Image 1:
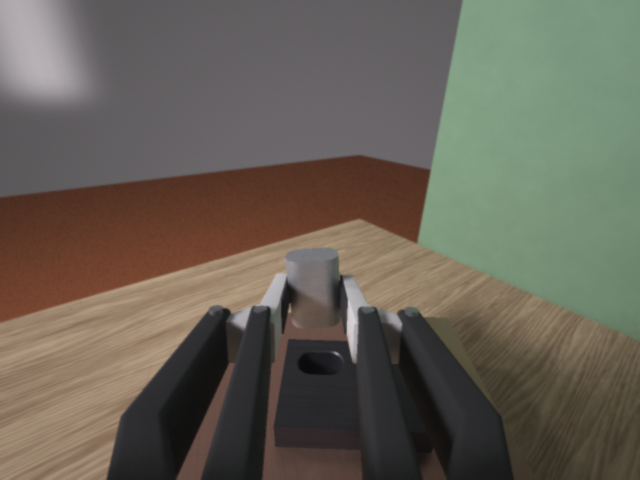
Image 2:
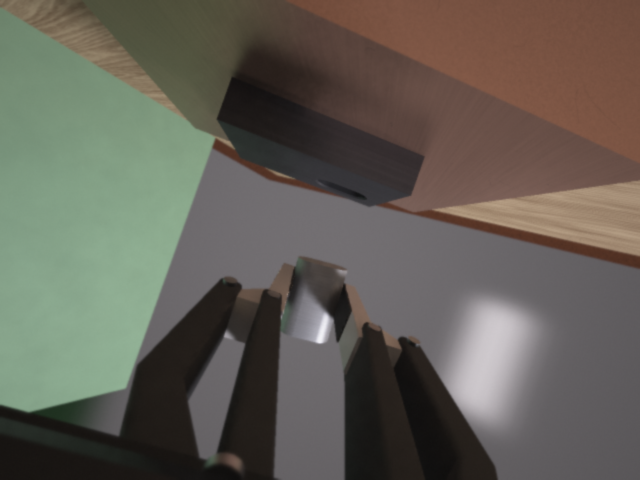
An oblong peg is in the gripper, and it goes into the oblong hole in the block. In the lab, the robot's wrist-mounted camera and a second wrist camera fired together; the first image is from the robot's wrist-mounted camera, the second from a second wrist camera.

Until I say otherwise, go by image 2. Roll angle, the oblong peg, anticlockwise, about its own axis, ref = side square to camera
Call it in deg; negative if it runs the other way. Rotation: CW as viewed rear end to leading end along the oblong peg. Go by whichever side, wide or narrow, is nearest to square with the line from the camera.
-7

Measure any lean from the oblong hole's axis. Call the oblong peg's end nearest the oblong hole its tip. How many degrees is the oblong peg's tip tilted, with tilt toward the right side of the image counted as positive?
-4°

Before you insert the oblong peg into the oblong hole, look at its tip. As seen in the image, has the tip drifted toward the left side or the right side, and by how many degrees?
The left side, 4 degrees

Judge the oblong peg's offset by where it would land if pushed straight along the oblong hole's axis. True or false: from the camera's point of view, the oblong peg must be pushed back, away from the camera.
True

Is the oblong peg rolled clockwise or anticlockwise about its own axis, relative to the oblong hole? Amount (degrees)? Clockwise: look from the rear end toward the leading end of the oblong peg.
anticlockwise, 2°

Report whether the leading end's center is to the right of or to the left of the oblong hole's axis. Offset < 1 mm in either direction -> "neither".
right

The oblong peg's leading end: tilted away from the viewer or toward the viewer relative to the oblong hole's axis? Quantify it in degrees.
toward, 4°
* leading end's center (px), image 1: (316, 318)
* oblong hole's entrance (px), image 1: (320, 362)
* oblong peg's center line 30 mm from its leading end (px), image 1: (312, 265)
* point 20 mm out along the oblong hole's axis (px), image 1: (321, 335)
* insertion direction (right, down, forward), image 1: [-0.02, 0.90, 0.44]
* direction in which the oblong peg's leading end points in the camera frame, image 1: [0.06, 0.93, 0.37]
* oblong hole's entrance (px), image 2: (341, 190)
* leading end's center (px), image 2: (322, 263)
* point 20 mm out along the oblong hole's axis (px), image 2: (327, 227)
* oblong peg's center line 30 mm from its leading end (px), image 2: (306, 322)
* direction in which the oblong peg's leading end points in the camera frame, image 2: [0.27, -0.96, -0.07]
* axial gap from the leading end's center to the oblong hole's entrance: 36.9 mm
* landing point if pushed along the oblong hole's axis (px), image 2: (348, 190)
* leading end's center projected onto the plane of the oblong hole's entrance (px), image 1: (315, 370)
